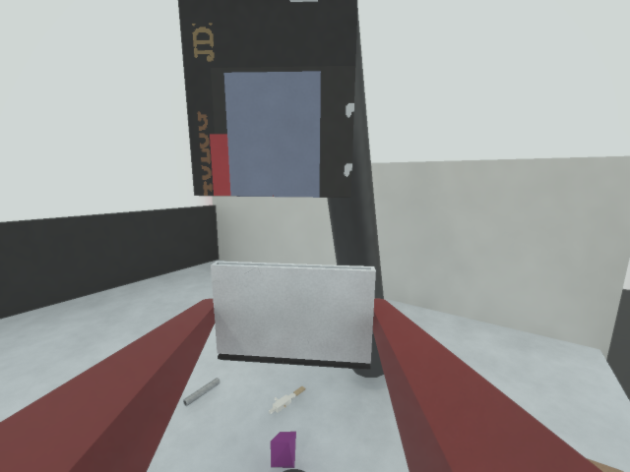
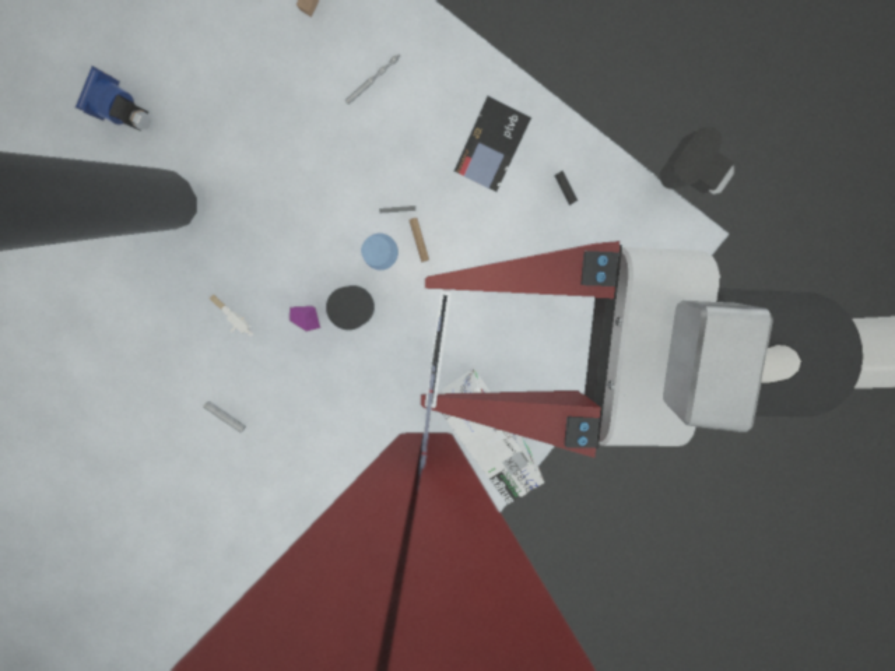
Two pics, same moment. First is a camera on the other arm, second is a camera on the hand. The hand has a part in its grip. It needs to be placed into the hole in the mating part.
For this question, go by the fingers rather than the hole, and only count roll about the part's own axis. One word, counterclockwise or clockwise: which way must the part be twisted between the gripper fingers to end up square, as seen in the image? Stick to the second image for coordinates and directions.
counterclockwise
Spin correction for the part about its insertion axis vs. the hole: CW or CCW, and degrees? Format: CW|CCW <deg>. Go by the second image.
CW 1.6
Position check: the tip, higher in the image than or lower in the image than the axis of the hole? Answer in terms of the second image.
lower
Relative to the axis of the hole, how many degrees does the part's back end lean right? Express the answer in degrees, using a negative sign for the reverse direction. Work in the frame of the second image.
0.2
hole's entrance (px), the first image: (292, 265)
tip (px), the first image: (271, 196)
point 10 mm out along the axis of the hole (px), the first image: (292, 238)
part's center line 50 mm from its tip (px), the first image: (267, 31)
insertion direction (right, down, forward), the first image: [-0.01, 0.98, 0.21]
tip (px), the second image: (433, 377)
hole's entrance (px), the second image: (437, 350)
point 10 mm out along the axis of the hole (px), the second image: (437, 355)
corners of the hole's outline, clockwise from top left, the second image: (442, 294), (448, 294), (432, 404), (428, 404)
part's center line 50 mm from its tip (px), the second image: (428, 421)
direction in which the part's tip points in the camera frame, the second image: [0.00, -0.17, 0.99]
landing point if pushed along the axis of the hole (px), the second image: (435, 364)
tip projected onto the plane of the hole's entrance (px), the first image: (273, 264)
